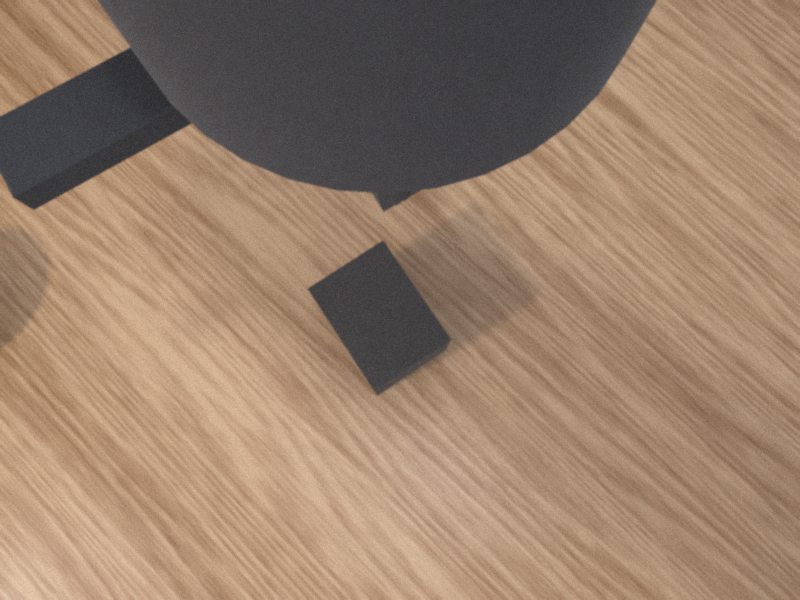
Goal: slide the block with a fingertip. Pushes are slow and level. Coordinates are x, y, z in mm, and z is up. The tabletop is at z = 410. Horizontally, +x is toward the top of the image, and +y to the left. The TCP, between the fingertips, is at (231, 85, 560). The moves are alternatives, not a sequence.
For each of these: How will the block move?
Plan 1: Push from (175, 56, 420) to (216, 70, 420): It slides, and turns counterclockwise by about 20° (seen from above).
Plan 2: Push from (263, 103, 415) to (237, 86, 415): It slides, and turns clockwise by about 15° (seen from above).
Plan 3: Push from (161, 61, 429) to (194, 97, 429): It slides, and turns clockwise by about 15° (seen from above).
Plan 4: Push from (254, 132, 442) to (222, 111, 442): It slides, and turns counterclockwise by about 5° (seen from above).
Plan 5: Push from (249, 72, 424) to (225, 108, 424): It slides, and turns counterclockwise by about 45° (seen from above).
